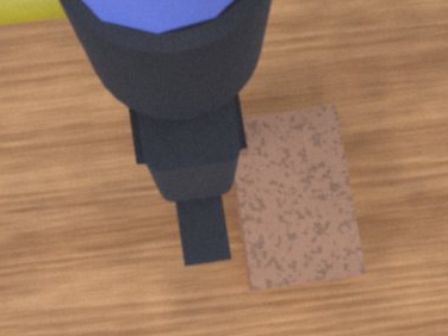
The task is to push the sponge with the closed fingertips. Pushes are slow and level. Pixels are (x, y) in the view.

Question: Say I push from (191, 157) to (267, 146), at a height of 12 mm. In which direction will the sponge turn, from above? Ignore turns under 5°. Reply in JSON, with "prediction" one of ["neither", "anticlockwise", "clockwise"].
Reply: {"prediction": "clockwise"}
